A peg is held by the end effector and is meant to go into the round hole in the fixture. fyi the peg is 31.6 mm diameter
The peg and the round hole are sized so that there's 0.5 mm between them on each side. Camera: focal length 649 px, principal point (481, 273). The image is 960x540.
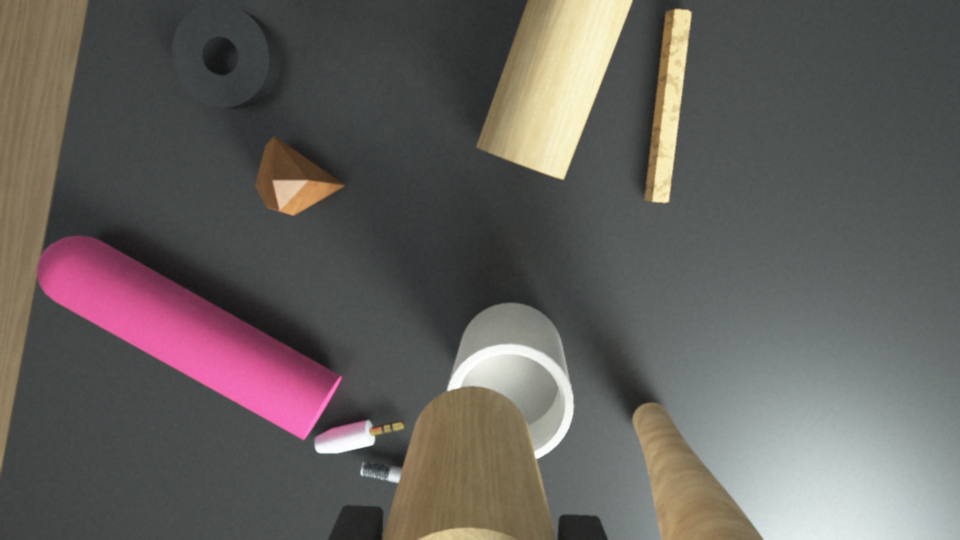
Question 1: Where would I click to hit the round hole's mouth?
(508, 404)
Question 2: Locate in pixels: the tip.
(471, 444)
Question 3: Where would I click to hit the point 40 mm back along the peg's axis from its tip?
(470, 514)
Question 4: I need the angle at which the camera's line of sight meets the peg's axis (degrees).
20°
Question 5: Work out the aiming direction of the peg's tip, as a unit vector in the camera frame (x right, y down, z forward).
[-0.01, -0.09, 1.00]
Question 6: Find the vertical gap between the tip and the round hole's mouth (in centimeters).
2.96 cm
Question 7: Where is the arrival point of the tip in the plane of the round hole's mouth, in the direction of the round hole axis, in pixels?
(478, 401)
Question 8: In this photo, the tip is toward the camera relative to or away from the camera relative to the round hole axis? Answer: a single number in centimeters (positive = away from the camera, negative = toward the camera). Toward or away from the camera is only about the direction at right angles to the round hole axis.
-0.02
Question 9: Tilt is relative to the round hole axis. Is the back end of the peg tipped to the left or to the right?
right
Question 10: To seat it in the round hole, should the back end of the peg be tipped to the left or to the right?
left
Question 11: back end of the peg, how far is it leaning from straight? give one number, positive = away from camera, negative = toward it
-6°
